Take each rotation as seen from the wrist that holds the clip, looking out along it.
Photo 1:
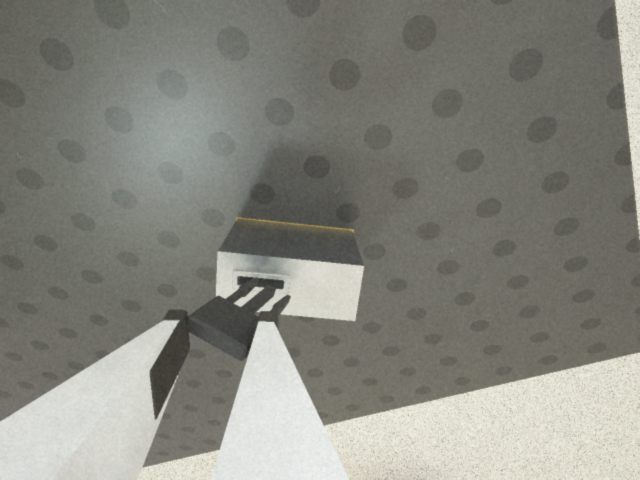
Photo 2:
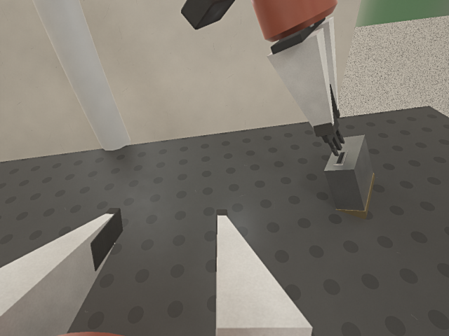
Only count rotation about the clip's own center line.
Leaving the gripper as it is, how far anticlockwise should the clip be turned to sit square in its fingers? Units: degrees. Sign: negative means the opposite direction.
19
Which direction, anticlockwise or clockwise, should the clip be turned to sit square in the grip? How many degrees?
anticlockwise, 19°
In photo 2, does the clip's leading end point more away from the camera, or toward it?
away
